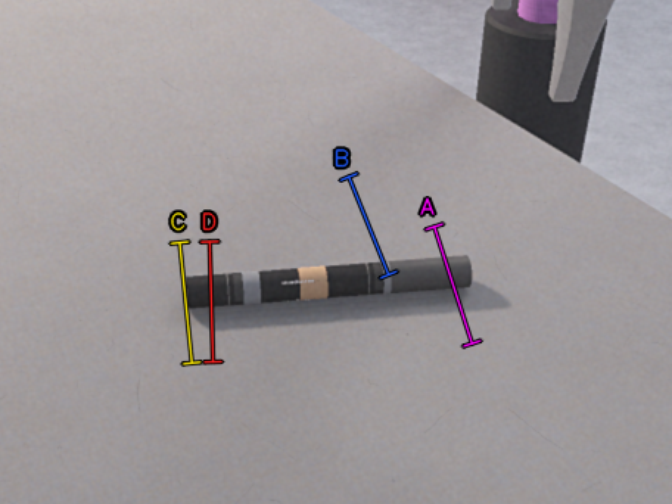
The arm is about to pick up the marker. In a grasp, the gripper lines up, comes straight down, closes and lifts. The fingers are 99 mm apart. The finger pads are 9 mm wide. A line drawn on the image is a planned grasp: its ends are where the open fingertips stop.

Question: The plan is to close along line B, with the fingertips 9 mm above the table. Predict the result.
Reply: A finger hits the marker on the way in.
